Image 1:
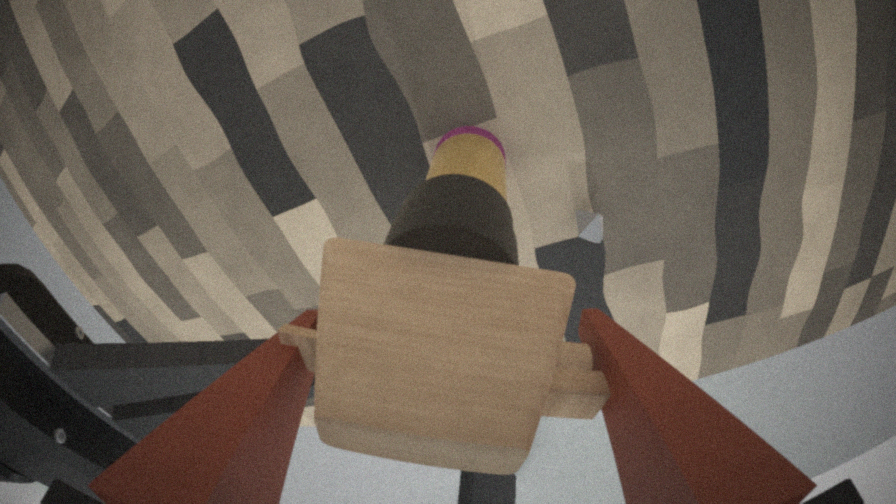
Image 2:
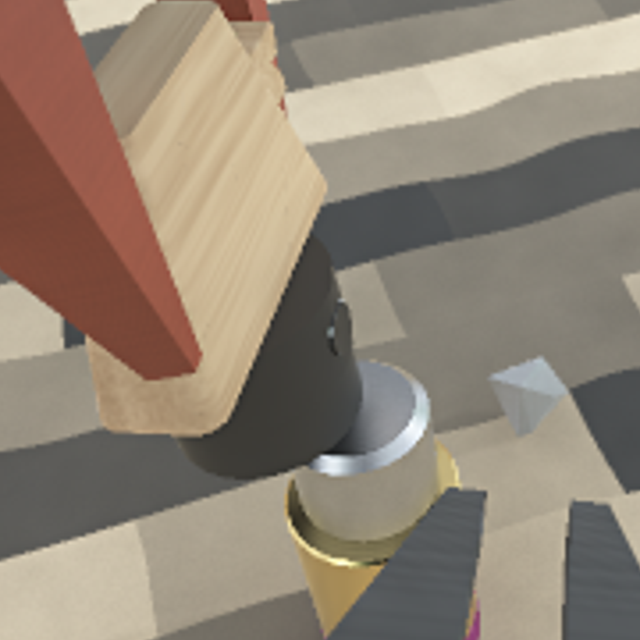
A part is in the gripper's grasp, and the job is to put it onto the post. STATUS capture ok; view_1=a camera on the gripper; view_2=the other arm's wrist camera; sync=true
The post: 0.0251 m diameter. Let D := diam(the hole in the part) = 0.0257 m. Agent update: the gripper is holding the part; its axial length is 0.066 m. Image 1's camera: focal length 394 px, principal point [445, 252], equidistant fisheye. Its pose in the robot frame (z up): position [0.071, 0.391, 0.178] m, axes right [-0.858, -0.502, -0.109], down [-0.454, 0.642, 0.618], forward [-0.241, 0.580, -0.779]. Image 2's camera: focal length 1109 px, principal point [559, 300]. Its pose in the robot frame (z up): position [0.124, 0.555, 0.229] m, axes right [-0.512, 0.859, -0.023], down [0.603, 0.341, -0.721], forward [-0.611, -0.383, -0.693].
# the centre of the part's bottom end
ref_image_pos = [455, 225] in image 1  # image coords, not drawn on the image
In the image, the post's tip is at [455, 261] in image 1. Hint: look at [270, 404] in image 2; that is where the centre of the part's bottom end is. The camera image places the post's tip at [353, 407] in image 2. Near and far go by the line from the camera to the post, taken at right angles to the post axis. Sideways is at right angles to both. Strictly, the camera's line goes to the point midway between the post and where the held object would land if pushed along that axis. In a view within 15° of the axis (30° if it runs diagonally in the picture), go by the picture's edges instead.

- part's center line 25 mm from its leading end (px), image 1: [446, 283]
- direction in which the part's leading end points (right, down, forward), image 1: [0.11, -0.58, 0.81]
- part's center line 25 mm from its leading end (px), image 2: [228, 296]
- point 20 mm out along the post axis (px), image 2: [333, 323]
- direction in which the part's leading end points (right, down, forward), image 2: [0.07, 0.72, 0.69]
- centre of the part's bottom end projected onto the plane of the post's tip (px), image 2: [271, 408]
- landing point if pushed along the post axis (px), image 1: [456, 223]
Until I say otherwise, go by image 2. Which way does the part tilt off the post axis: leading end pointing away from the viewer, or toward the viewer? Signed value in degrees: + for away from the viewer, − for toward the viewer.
-1.2
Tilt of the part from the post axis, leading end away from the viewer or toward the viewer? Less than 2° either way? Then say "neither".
neither
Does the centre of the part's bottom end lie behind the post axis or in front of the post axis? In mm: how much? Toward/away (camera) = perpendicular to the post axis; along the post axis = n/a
4.8 mm behind
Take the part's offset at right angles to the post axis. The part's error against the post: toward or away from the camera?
Away
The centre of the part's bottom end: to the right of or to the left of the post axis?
left
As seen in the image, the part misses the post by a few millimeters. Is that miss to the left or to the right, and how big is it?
To the left, 12.9 mm
